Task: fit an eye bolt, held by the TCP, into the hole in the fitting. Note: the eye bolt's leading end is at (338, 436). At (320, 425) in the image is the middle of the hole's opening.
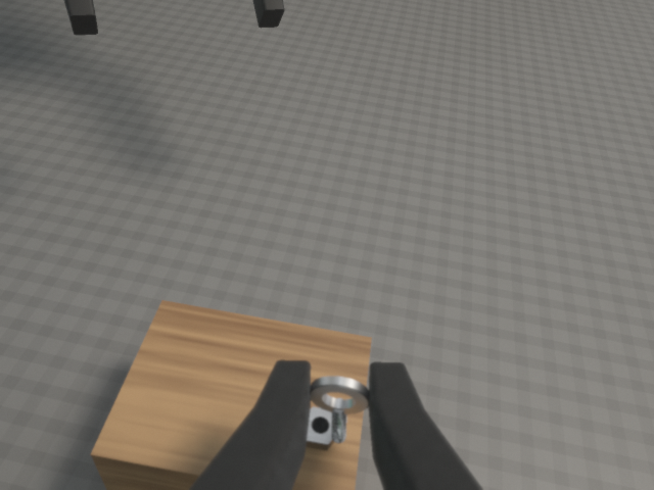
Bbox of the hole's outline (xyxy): [311, 416, 329, 433]
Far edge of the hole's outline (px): (322, 416)
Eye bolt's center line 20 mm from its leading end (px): (339, 402)
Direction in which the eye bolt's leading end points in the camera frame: [0.01, 0.67, 0.74]
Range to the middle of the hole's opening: 16.2 cm
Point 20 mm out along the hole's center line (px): (327, 386)
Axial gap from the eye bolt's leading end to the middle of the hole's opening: 0.4 mm
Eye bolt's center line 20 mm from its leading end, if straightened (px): (347, 398)
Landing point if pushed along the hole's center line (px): (338, 437)

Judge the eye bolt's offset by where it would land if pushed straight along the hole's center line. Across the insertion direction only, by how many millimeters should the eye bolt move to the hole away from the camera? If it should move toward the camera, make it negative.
+2.3 mm

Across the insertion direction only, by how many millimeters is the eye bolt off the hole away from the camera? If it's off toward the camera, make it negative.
-2.3 mm

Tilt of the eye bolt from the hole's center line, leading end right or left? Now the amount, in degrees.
5° right

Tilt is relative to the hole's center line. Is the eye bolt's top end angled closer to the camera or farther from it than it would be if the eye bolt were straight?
It's angled closer to the camera.

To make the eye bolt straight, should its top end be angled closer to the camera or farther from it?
It should be angled farther from the camera.
